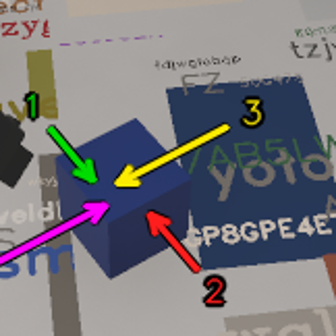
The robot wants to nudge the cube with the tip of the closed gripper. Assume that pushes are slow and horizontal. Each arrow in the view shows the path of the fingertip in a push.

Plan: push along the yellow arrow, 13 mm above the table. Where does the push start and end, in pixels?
From (226, 127) to (118, 183)

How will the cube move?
It slides, and turns counterclockwise by about 20° (seen from above).
